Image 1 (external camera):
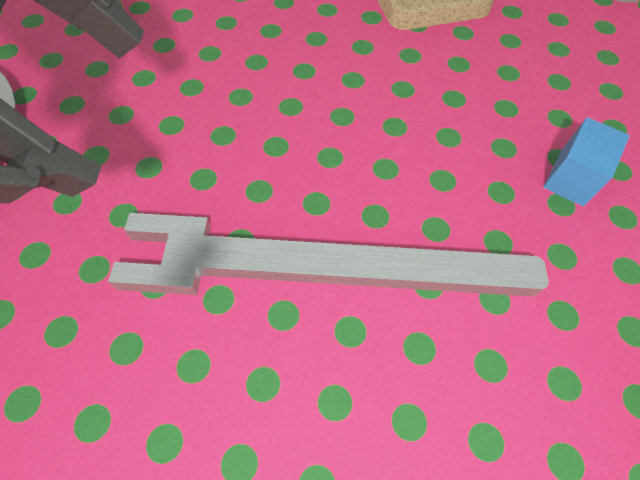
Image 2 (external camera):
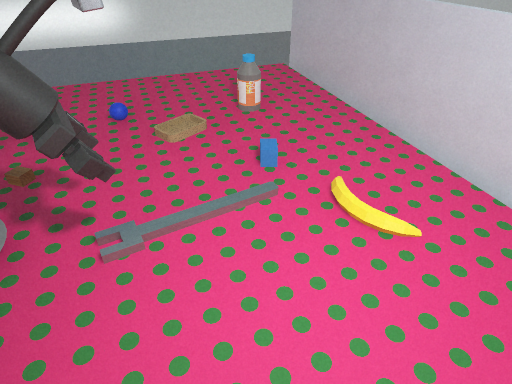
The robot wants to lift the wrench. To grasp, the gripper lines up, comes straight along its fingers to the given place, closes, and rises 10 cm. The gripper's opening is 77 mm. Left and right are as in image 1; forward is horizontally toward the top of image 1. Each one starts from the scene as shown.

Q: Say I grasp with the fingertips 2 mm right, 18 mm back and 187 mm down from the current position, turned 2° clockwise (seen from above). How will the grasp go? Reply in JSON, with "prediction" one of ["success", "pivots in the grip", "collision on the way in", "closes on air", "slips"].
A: {"prediction": "collision on the way in"}

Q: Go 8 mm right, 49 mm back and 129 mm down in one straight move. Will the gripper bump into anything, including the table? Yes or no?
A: Yes

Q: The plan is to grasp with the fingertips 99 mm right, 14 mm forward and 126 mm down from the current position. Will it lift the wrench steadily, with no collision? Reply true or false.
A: false

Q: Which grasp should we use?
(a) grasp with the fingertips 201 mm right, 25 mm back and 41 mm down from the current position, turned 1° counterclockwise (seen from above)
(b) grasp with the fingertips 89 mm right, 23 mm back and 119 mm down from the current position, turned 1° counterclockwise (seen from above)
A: (b)

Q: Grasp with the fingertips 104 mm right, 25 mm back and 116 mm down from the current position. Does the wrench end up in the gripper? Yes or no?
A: Yes

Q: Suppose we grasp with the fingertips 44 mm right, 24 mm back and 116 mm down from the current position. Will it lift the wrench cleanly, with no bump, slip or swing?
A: No.

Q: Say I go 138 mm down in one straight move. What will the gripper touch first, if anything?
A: The wrench

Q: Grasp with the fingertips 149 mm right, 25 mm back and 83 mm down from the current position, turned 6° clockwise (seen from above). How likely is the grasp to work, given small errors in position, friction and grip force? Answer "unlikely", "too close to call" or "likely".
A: unlikely

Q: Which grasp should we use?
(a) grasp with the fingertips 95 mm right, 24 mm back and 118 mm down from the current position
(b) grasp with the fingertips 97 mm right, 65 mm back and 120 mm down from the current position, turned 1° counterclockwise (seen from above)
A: (a)

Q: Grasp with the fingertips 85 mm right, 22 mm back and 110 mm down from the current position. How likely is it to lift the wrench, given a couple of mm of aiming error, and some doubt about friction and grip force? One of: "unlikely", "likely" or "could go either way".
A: could go either way
